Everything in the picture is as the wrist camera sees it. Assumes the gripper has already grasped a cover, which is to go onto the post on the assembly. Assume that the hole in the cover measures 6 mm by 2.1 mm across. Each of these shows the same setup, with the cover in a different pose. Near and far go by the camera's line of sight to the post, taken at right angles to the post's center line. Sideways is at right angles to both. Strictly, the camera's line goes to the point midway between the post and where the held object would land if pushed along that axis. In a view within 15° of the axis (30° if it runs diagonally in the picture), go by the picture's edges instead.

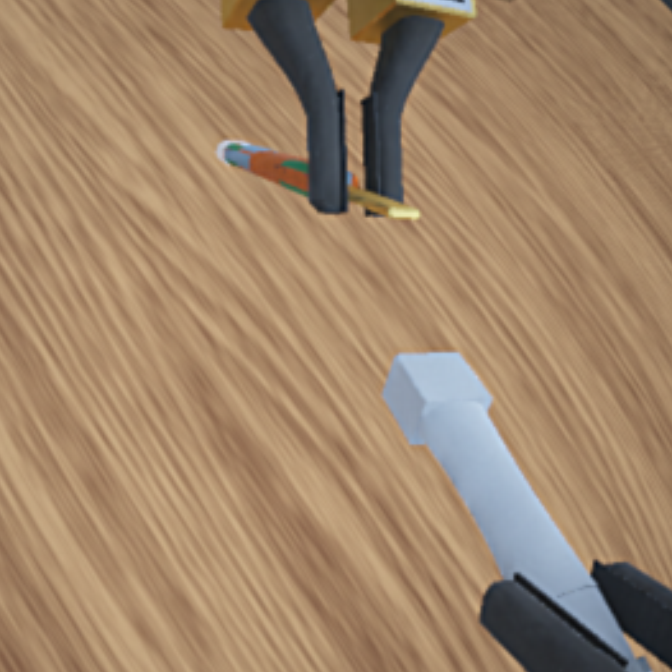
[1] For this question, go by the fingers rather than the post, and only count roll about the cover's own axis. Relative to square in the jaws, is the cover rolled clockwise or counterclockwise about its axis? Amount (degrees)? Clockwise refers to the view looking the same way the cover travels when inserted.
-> Clockwise, 2 deg
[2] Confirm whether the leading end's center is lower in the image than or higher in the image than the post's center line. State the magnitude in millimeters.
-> Lower, 20.2 mm
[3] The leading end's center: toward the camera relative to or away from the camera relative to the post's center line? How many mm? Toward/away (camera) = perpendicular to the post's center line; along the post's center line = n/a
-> Away, 17.2 mm

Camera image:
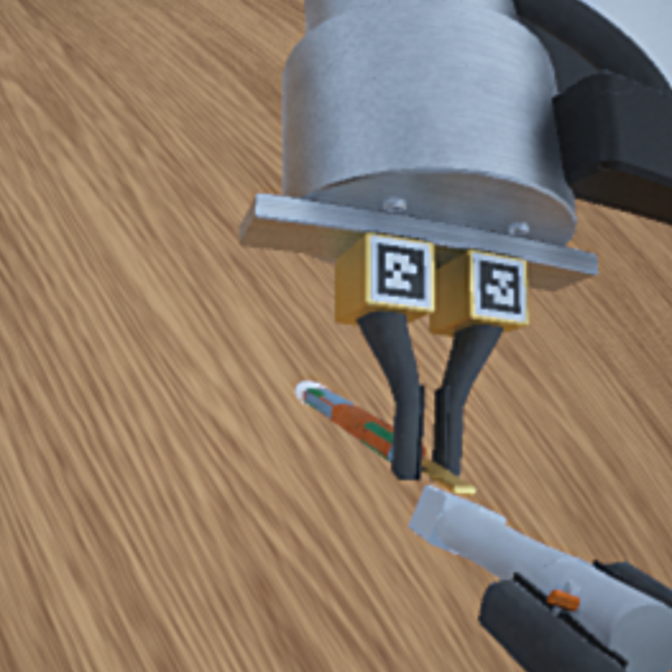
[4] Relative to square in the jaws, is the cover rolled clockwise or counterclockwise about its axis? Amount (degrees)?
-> Clockwise, 22 deg
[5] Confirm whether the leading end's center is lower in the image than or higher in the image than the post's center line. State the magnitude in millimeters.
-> Lower, 6.5 mm
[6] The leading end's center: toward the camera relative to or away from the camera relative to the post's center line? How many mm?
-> Toward, 9.9 mm

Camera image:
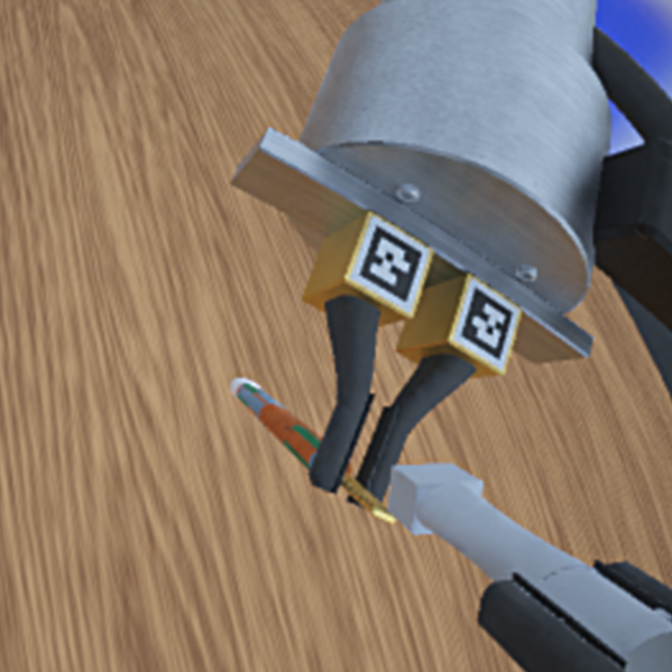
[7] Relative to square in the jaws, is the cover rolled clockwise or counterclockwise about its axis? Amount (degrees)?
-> 0 deg
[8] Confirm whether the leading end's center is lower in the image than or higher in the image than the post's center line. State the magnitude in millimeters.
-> Higher, 8.3 mm
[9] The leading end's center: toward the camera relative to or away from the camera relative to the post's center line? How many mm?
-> Away, 1.9 mm

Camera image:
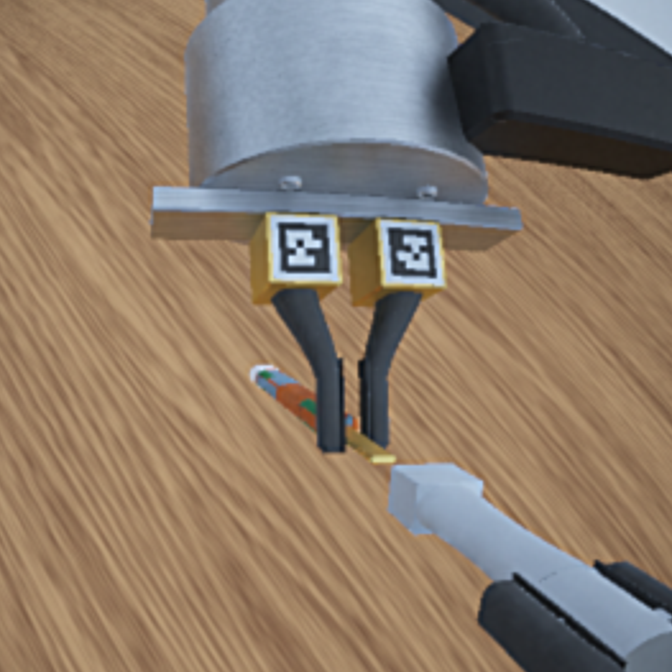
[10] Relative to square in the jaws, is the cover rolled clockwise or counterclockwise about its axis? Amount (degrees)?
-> 0 deg
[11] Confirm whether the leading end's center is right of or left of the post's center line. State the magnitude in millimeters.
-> 0.0 mm
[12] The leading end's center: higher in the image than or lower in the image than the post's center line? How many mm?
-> 0.0 mm

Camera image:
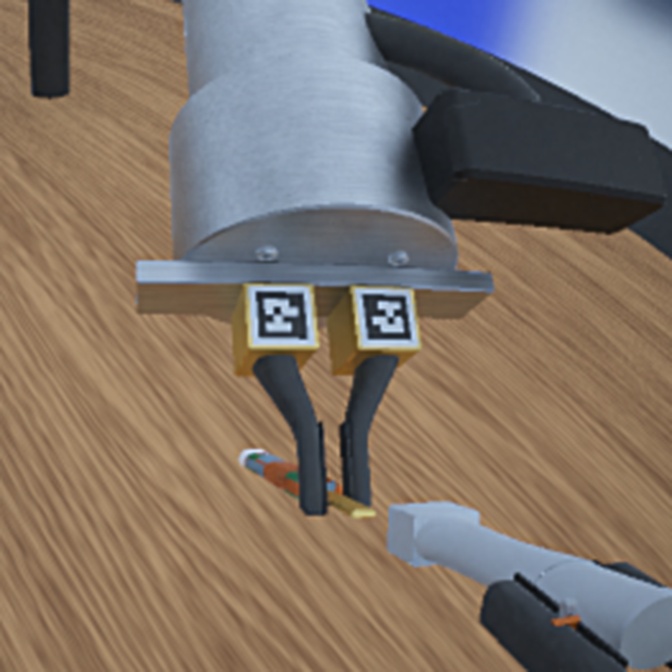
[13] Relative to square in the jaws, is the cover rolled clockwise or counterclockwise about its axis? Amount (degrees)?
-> 0 deg
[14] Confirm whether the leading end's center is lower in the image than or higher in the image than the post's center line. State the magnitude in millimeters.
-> Higher, 2.4 mm
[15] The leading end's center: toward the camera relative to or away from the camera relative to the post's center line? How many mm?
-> Away, 3.1 mm
